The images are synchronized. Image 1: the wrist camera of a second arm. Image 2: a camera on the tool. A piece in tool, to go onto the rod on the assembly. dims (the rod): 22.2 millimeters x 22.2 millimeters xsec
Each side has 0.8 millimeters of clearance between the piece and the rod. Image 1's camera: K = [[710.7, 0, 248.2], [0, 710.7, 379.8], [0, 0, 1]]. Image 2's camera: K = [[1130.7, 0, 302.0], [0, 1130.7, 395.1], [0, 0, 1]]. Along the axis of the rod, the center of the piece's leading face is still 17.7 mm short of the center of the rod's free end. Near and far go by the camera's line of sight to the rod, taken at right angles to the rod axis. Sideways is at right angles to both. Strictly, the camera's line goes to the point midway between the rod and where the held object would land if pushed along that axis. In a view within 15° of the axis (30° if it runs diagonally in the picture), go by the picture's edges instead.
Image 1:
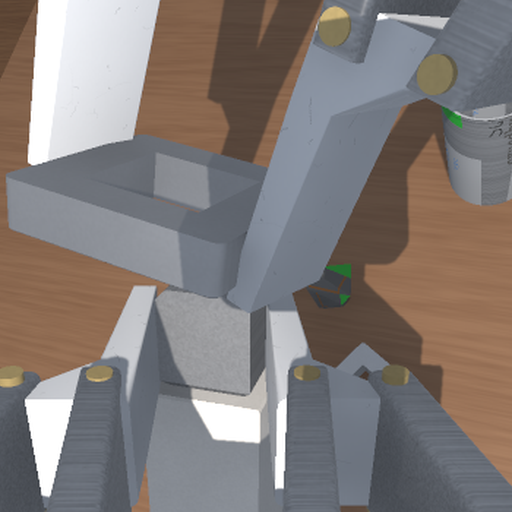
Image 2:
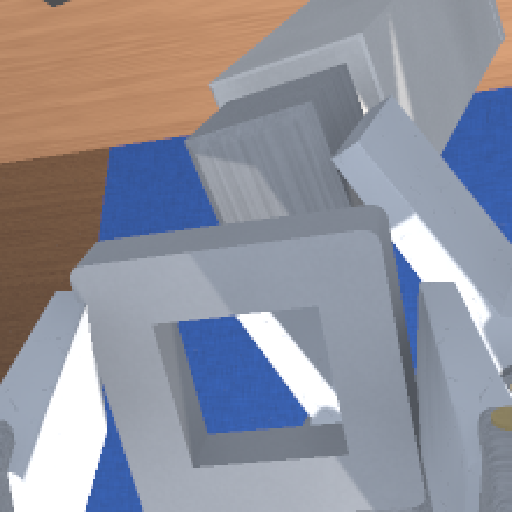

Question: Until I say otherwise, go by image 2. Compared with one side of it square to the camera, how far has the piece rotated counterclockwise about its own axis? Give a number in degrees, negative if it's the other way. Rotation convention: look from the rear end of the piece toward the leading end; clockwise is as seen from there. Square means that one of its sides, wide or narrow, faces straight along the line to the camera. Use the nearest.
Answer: +32
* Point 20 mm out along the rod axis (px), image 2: (224, 246)
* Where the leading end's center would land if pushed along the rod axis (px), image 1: (176, 312)
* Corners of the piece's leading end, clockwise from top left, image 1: (3, 227), (140, 176), (317, 228), (216, 302)
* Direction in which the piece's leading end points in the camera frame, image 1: [-0.13, 0.83, 0.54]
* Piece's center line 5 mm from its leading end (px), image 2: (258, 375)
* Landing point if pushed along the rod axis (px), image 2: (299, 305)
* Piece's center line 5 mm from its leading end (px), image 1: (173, 203)

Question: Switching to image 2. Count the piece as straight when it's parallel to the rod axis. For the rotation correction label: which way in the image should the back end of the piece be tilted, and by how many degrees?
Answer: Left, 5°

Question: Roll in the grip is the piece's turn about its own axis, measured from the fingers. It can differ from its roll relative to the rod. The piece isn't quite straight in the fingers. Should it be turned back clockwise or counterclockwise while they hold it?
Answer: It should be turned back clockwise, 10 degrees.
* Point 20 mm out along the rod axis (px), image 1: (216, 191)

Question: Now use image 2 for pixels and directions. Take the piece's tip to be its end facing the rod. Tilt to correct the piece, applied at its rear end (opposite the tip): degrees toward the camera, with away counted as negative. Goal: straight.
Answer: -6°

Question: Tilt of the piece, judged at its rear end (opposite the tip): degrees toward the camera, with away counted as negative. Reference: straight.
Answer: 6°
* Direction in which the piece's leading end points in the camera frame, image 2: [0.16, -0.50, 0.85]

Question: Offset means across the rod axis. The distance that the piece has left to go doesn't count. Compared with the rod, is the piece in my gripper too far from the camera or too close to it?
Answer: It's too far from the camera.
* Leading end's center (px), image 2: (265, 359)
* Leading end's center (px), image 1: (171, 228)
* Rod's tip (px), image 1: (217, 279)

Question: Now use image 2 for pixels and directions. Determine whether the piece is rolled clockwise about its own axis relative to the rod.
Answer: Yes

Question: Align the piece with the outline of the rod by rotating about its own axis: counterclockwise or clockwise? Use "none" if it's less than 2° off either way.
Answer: Counterclockwise
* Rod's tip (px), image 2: (268, 193)
